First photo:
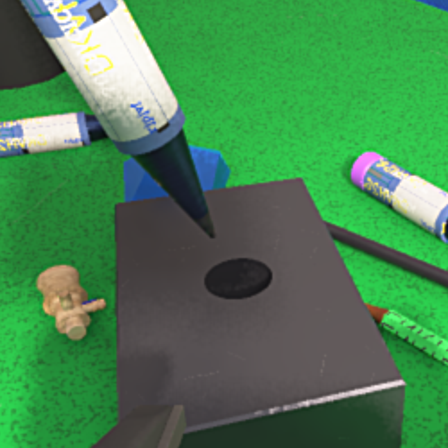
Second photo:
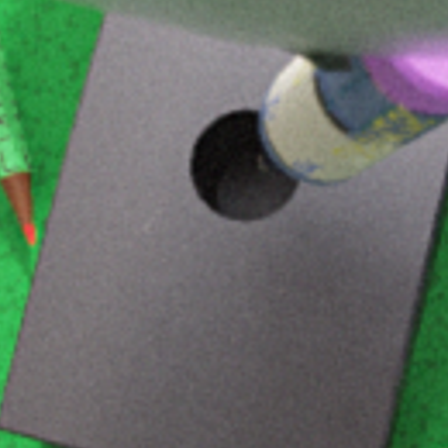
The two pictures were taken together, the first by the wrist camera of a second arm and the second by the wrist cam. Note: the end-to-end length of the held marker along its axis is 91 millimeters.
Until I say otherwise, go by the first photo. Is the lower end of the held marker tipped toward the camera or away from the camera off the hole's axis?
Away
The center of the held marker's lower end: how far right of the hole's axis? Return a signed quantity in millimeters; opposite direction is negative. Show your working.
Lower end at (213, 236), hole at (238, 277)
Gap along the axis ≈ 13.9 mm
Pushed straight in, it lands at (219, 278)
Its miss has a component of 19.2 px left
Scale that way ≈ 3.68 px/mm
Offset = 19.2 / 3.68 = 5.2 mm
Answer: -5.2
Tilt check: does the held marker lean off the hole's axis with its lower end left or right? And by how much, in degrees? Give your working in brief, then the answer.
Lower end at (213, 236)
50 mm back along its center line: (115, 71)
If it were straight, that would be at (186, 46)
The difference has a component of 73.2 px left
At about 4.78 px/mm, that's 73.2 / 4.78 = 15.3 mm
Its upper end leans asin(15.3 / 50) = 18° that way, so its lower end points right
Answer: 18° right
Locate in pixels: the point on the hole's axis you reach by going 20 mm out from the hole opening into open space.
(231, 216)
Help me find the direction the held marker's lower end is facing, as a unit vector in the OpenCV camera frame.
[0.28, 0.68, 0.67]
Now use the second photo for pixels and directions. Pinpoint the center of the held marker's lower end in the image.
(265, 165)
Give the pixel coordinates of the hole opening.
(246, 165)
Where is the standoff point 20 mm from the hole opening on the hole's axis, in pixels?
(230, 142)
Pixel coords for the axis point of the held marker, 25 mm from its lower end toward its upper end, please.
(303, 136)
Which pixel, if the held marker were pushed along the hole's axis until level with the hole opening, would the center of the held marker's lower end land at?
(274, 180)
